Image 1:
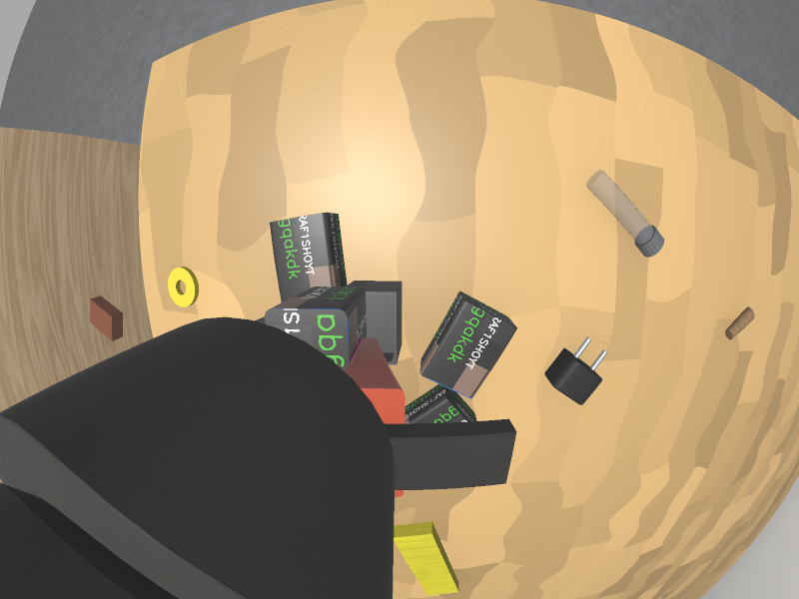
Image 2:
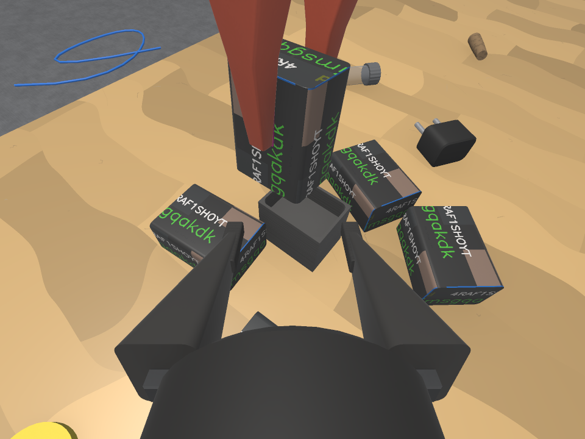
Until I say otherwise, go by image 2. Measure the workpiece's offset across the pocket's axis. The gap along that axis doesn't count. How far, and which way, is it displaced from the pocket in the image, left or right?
13.7 mm left
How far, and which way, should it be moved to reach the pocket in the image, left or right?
13.7 mm right
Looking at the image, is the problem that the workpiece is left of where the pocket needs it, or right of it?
It's left of it.
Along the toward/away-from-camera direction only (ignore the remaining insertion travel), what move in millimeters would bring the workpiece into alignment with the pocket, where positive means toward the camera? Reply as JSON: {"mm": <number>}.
{"mm": -2.4}
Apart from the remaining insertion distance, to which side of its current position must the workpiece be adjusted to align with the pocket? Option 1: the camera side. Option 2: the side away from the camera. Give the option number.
2
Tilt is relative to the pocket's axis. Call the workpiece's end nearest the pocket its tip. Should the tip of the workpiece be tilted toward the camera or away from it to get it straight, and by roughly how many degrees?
Away from the camera, 6°
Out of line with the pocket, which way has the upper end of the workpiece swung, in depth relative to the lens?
Away from the lens
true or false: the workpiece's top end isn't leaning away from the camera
false
